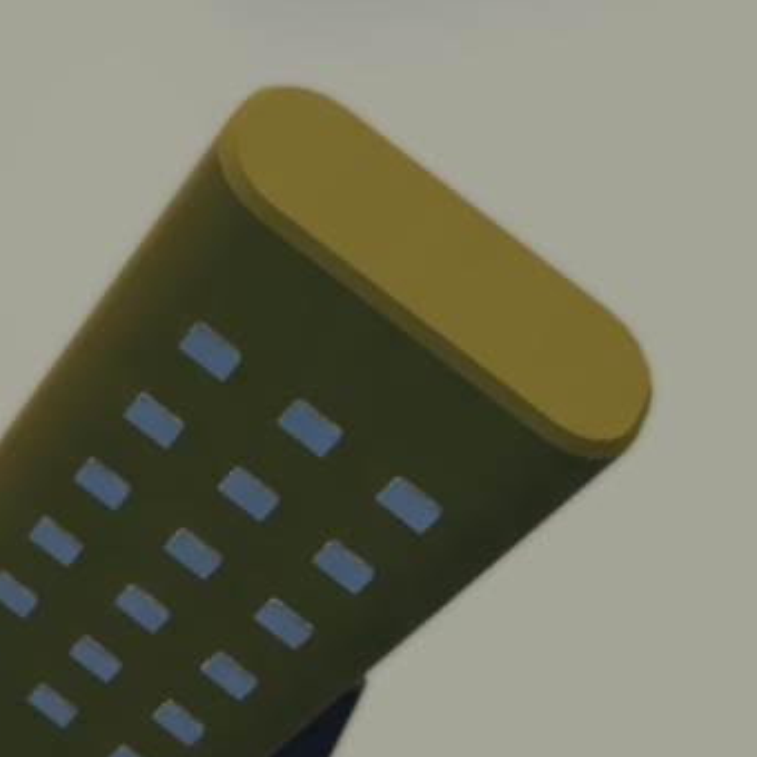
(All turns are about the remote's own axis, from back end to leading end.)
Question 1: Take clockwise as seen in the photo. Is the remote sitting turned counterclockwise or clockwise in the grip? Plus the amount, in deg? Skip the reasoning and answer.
clockwise, 25°
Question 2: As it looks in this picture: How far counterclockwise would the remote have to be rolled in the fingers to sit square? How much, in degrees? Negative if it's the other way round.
25
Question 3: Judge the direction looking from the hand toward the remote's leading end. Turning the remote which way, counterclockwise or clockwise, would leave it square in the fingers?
clockwise
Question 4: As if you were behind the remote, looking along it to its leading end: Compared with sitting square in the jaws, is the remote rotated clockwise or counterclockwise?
counterclockwise
